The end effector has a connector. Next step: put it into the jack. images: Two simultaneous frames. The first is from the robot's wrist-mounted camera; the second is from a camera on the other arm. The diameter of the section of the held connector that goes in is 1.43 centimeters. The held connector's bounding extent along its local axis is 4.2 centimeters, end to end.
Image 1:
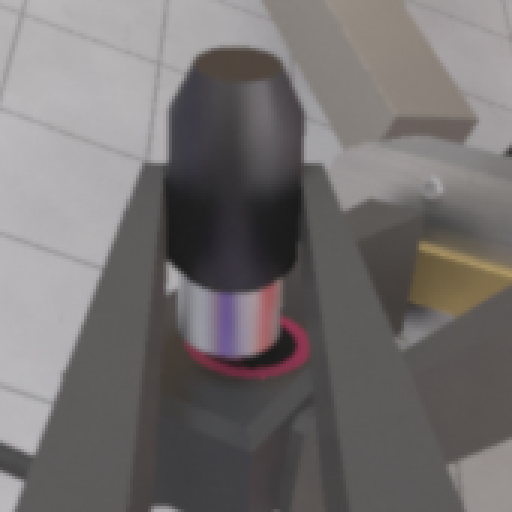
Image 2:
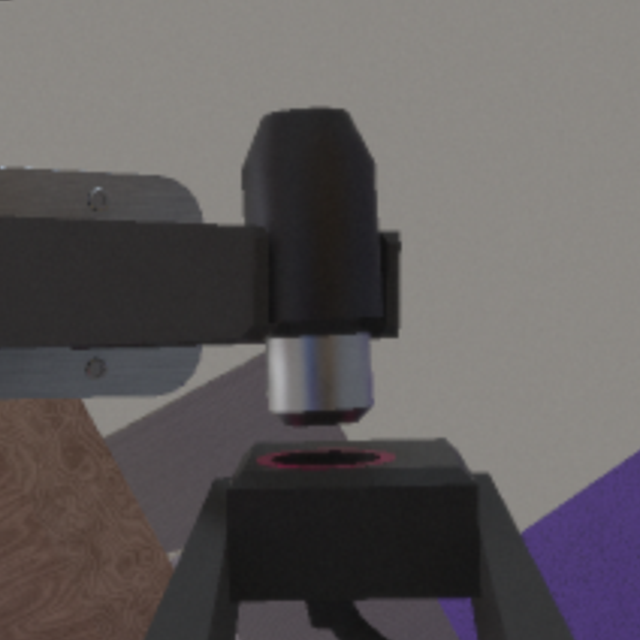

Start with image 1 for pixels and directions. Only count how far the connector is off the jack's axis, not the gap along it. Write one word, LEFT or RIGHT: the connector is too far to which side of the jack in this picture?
LEFT
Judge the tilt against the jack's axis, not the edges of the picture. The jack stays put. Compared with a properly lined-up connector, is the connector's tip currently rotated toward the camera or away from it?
The tip is rotated 3.2° away from the camera.
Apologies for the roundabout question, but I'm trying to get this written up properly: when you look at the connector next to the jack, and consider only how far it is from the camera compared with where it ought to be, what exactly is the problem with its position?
It's too close to the camera
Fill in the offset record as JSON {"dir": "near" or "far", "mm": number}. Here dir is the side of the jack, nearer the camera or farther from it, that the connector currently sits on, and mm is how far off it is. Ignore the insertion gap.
{"dir": "near", "mm": 5.9}
